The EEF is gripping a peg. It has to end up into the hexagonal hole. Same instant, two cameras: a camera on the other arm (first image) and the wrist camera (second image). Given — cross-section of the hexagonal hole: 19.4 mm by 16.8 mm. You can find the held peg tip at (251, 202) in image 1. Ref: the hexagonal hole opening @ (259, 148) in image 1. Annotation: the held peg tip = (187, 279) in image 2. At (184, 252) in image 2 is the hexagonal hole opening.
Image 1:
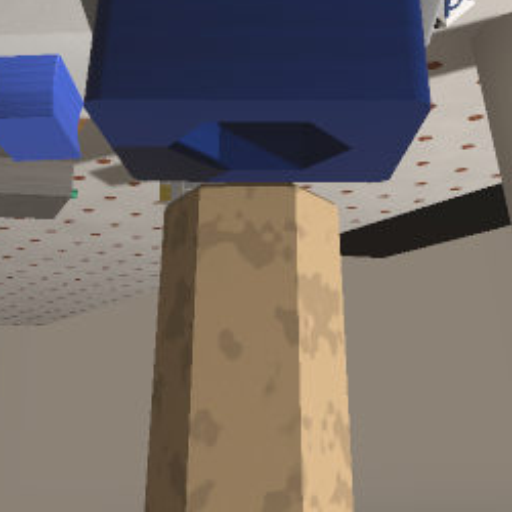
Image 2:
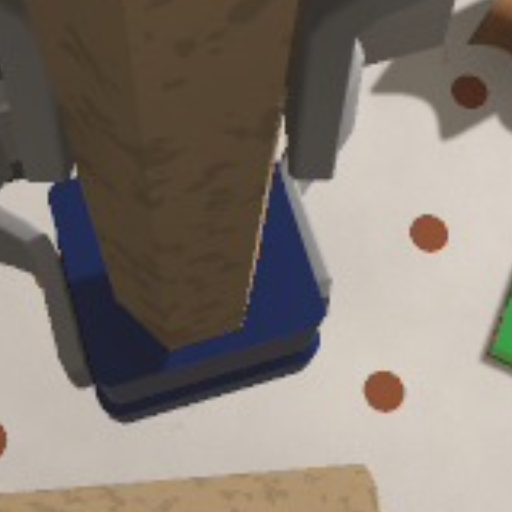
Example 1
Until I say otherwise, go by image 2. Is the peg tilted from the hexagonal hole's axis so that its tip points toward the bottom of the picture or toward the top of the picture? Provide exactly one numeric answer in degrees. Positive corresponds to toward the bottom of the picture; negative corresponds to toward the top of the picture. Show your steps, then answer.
Tip at (187, 279)
50 mm back along its center line: (180, 127)
If it were straight, that would be at (180, 147)
The difference has a component of 19.3 px toward the top of the picture
At about 11.37 px/mm, that's 19.3 / 11.37 = 1.7 mm
Its rear end leans asin(1.7 / 50) = 2° that way, so its tip points toward the bottom of the picture
=> 2
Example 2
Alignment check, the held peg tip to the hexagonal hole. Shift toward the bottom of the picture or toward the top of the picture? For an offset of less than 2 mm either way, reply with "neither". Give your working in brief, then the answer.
Tip at (187, 279), hexagonal hole at (184, 252)
Gap along the axis ≈ 4.6 mm
Pushed straight in, it lands at (187, 287)
Its miss has a component of 34.8 px toward the bottom of the picture
Scale that way ≈ 7.5 px/mm
Offset = 34.8 / 7.5 = 4.6 mm
=> Up
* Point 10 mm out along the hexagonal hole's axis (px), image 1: (258, 247)
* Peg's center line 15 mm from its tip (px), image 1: (249, 356)
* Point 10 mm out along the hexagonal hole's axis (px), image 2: (183, 232)
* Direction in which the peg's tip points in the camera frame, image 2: [-0.02, 0.35, 0.94]
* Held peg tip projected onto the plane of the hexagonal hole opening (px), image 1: (251, 160)
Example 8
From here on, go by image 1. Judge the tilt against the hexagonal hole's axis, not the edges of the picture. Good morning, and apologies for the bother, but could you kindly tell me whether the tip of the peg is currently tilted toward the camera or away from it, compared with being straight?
Away
